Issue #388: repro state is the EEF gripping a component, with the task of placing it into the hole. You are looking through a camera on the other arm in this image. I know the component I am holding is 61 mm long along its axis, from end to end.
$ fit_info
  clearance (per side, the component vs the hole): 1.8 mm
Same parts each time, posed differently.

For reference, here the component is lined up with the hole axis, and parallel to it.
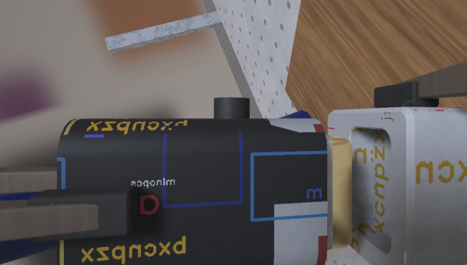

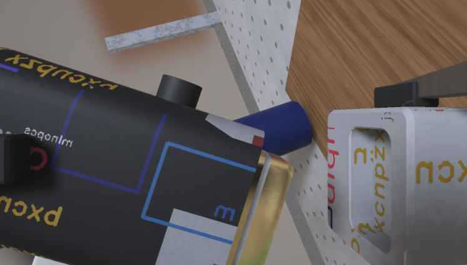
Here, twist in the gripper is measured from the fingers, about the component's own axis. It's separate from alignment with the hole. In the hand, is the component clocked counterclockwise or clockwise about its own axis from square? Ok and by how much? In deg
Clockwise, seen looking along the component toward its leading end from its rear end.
1 degree clockwise
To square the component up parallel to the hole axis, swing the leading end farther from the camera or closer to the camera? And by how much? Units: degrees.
0 degrees
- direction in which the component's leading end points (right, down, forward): [0.95, 0.31, 0.07]
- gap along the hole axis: 28.2 mm

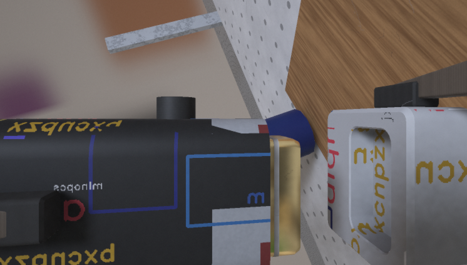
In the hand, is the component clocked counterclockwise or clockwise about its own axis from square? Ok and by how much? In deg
0 degrees
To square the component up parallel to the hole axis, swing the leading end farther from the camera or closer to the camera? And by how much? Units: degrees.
0 degrees
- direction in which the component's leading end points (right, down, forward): [0.98, 0.00, 0.19]
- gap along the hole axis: 21.5 mm

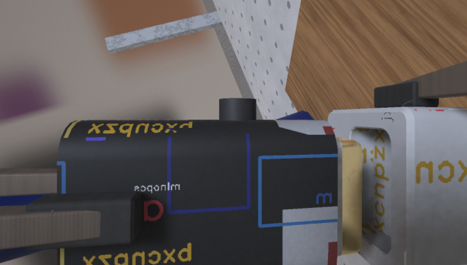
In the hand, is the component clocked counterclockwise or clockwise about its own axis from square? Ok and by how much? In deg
0 degrees
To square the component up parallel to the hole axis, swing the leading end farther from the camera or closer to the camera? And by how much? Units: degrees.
0 degrees
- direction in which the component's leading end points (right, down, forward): [0.98, 0.00, 0.19]
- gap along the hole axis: 7.4 mm

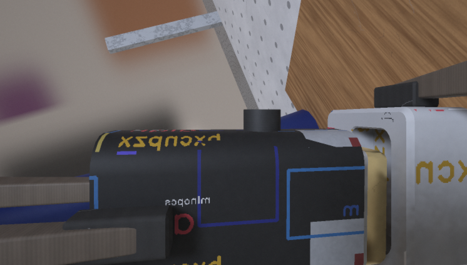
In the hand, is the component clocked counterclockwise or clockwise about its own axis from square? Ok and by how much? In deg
0 degrees
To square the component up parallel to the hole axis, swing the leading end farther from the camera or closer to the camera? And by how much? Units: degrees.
0 degrees
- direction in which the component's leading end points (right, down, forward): [0.98, 0.00, 0.19]
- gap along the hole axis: 1.8 mm

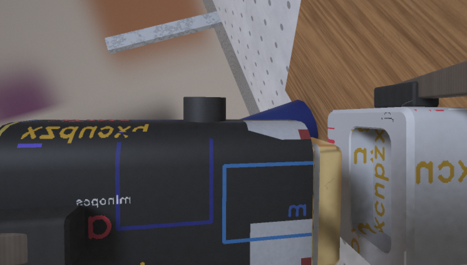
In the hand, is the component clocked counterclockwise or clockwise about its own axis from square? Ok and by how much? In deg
0 degrees
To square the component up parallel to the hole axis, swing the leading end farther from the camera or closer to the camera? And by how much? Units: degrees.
1 degree closer
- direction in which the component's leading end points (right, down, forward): [0.98, 0.00, 0.20]
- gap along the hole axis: 15.0 mm

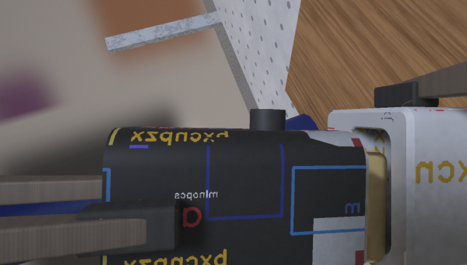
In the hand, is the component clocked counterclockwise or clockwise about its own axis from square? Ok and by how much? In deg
0 degrees
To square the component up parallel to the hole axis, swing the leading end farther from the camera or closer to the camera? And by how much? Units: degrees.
1 degree closer
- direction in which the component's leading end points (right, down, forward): [0.98, 0.03, 0.20]
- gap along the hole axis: 0.6 mm
